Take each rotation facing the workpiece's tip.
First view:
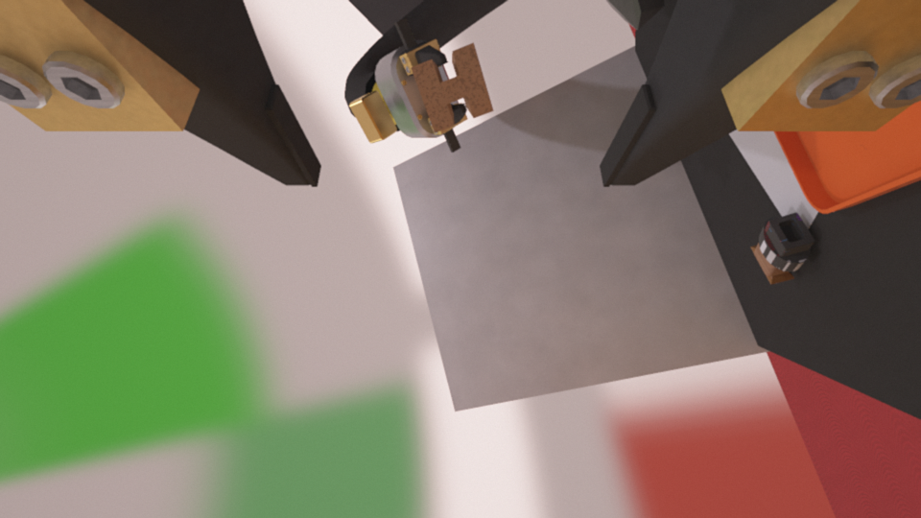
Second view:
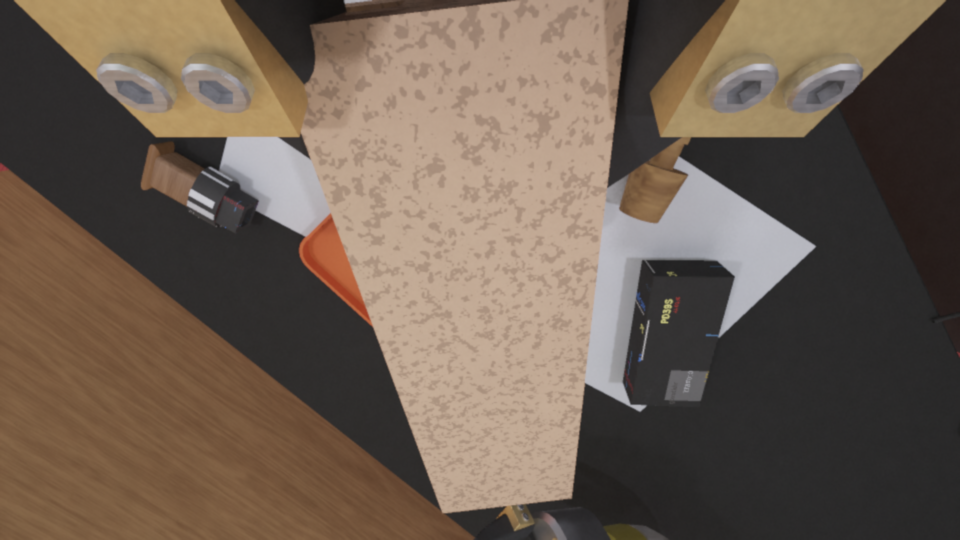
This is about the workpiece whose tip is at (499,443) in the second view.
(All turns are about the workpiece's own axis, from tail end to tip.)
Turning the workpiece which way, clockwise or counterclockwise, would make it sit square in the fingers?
Counterclockwise
